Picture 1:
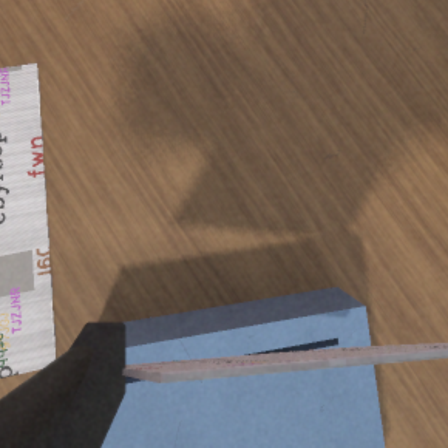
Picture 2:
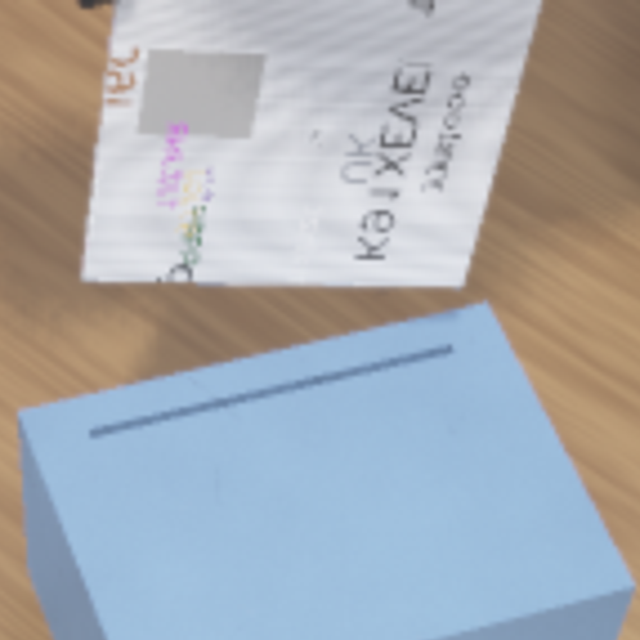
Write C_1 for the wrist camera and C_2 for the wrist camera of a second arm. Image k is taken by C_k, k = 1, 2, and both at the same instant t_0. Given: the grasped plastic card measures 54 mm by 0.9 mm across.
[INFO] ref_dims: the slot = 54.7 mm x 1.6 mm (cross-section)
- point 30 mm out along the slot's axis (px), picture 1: (235, 399)

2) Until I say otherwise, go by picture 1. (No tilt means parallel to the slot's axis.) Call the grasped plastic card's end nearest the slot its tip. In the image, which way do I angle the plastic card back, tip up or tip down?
Tip up

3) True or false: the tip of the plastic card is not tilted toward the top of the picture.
True
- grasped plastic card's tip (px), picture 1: (233, 358)

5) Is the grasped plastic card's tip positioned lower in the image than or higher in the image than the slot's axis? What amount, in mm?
4.1 mm higher

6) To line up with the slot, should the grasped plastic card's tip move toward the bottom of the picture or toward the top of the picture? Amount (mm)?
4.1 mm down

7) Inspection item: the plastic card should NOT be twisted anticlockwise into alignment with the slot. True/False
False

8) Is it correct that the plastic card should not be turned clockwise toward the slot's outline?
Yes
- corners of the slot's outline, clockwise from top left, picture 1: (114, 378), (334, 338), (335, 345), (114, 386)
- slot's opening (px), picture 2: (274, 390)
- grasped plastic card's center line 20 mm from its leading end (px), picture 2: (305, 142)
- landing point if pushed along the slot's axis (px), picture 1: (229, 342)
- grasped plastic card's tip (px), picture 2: (276, 283)
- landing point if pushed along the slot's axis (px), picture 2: (269, 368)
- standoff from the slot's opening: 16.0 mm

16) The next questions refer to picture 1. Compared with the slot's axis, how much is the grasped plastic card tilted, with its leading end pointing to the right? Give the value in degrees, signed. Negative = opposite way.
-10

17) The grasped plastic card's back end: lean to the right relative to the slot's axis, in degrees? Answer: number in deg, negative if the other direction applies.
+10
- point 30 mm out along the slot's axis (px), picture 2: (289, 224)
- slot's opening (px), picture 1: (228, 361)
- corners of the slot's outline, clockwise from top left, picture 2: (93, 428), (446, 345), (450, 353), (97, 437)

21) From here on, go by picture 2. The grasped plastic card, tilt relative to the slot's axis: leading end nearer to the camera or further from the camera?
nearer

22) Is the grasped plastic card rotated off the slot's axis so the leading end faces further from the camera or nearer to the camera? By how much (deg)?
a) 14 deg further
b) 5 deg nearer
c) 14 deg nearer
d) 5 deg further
c
